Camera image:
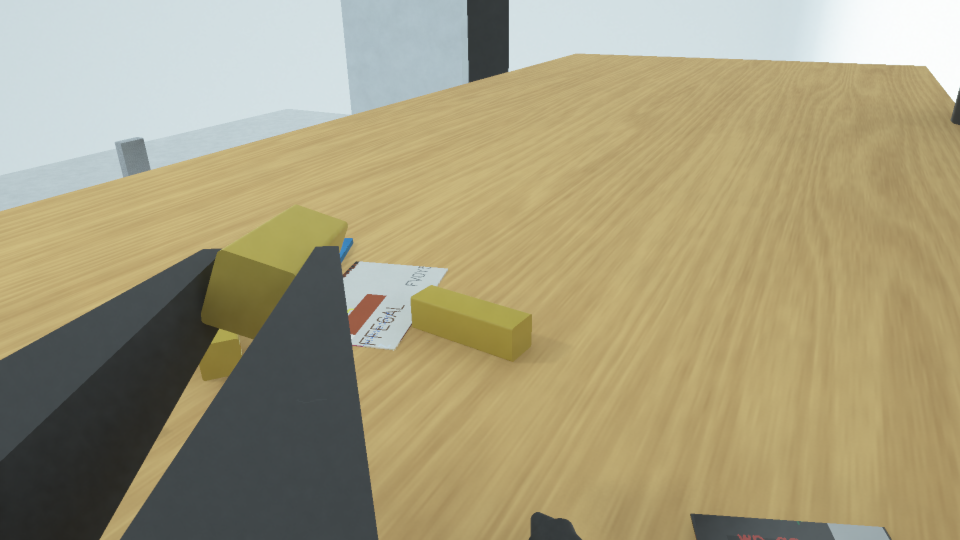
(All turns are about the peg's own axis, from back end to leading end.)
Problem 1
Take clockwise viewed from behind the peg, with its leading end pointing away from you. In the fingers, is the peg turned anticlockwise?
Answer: No
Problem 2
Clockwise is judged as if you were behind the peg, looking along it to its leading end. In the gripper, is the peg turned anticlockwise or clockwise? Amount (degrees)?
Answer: Clockwise, 21 degrees
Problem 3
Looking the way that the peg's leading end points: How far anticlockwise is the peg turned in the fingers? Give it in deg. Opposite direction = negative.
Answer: -21
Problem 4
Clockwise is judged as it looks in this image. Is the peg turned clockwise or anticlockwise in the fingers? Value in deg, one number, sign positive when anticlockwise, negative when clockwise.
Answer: -21
